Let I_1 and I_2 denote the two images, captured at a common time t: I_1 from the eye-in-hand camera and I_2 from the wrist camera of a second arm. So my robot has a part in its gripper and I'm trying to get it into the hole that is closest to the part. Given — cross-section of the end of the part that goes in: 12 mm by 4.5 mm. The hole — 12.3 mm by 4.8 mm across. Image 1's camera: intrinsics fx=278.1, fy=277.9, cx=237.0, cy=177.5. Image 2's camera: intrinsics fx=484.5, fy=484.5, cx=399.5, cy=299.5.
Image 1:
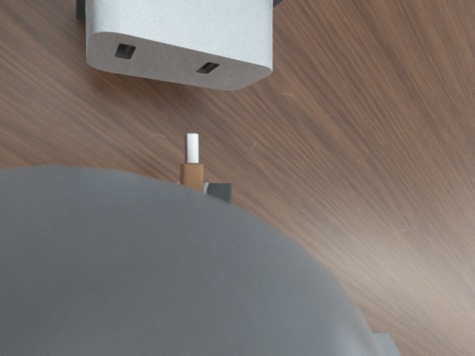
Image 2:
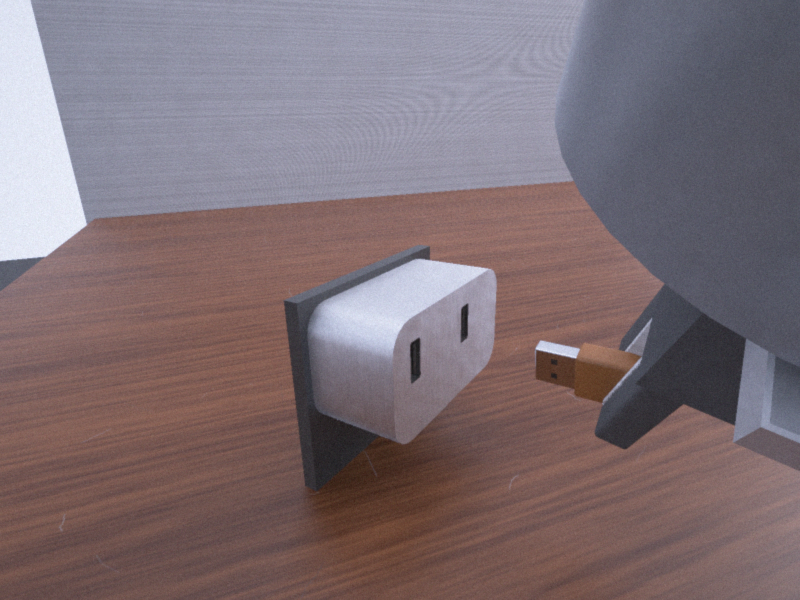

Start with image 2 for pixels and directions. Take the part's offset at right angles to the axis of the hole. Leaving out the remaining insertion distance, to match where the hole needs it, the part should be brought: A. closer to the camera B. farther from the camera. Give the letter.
B

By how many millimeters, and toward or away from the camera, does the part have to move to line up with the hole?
3 mm away from the camera.

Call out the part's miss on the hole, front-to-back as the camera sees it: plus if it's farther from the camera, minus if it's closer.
-3 mm

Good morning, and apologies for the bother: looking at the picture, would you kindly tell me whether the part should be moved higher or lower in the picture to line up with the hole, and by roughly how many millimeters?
Higher, by 6 mm
